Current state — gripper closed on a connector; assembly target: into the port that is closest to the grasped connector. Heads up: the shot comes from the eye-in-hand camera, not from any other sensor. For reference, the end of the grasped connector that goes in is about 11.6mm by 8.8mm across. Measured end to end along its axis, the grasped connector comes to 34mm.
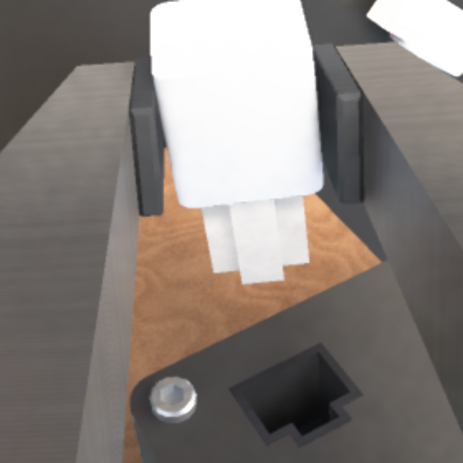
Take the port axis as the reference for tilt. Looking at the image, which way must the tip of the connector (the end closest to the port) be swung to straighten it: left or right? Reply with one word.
left

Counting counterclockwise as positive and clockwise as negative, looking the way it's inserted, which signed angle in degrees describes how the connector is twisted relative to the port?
-26°

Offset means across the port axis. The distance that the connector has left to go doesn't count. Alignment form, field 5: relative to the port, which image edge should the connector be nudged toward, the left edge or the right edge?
Right edge

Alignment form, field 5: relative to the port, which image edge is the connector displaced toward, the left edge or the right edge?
Left edge

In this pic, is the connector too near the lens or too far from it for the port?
Too far
